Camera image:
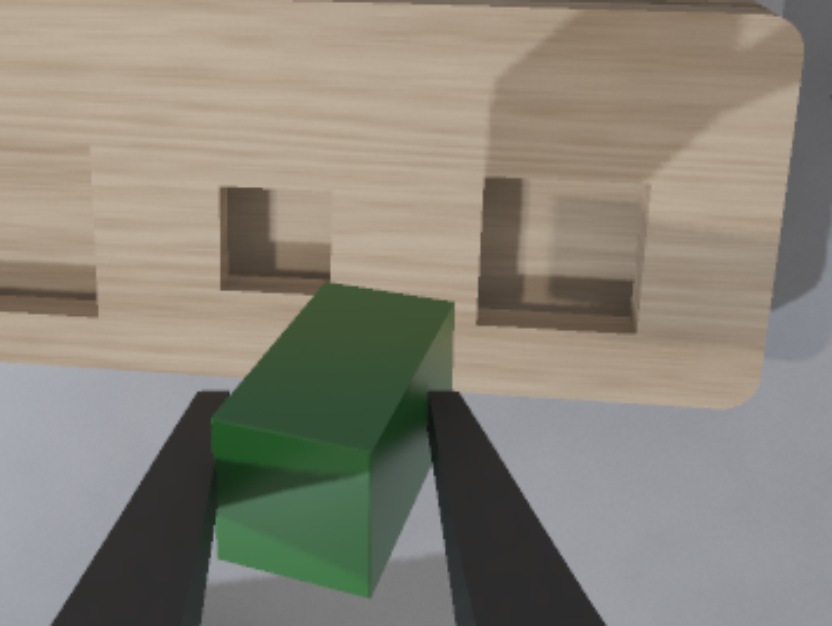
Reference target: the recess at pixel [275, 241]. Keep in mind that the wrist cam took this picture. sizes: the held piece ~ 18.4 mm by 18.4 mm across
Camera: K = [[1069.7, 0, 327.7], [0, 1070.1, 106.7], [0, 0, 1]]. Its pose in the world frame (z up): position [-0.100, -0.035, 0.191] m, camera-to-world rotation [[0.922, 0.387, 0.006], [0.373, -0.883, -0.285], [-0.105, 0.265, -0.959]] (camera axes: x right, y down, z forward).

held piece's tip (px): (388, 351)
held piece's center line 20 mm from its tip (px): (340, 428)
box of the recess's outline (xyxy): [219, 186, 331, 296]
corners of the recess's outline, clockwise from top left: (219, 186), (331, 191), (330, 296), (220, 290)
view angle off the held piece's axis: 33°
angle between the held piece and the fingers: 20°
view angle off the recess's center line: 24°
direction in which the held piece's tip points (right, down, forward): [0.35, -0.27, 0.90]
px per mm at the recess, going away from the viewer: 5.4
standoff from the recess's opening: 34.4 mm
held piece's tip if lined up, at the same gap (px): (238, 336)
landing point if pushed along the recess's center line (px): (399, 253)
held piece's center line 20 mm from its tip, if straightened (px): (380, 430)
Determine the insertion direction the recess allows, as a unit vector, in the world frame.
[0.00, 0.00, -1.00]
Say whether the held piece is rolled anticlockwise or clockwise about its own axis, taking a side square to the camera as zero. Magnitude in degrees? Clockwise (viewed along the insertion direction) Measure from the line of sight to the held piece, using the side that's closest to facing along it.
27° anticlockwise
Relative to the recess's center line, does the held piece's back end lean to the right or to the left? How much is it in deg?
14° left
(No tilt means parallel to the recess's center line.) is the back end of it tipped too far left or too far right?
left
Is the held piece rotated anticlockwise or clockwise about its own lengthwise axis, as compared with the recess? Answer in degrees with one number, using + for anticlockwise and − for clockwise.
+1
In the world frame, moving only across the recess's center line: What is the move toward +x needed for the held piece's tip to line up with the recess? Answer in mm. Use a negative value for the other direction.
-20.1
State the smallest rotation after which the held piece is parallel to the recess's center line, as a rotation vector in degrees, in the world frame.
[-6, 13, 0]
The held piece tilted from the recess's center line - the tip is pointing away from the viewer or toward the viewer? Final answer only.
toward
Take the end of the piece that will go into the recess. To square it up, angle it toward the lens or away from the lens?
Away from the lens
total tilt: 14°
